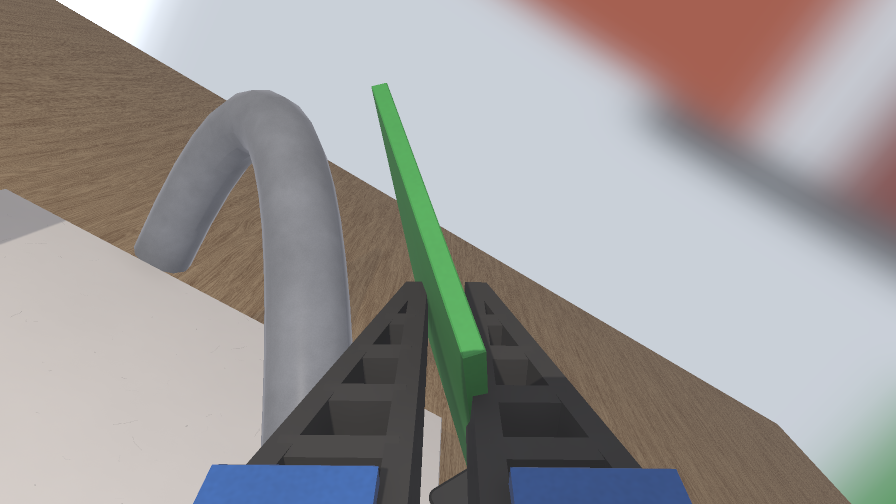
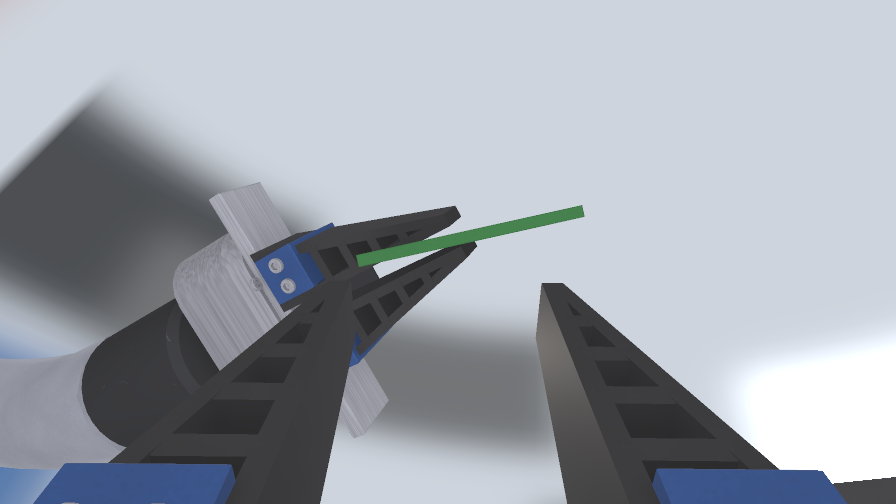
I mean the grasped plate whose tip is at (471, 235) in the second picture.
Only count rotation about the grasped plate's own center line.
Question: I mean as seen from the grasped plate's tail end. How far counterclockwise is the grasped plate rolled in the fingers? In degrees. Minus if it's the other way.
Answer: 17
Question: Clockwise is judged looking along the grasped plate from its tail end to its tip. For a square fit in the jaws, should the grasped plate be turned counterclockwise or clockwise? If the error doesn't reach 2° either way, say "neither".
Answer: Clockwise
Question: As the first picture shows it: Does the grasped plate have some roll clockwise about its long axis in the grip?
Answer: No
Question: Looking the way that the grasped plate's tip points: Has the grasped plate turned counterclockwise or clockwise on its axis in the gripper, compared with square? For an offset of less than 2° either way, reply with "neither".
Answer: Counterclockwise
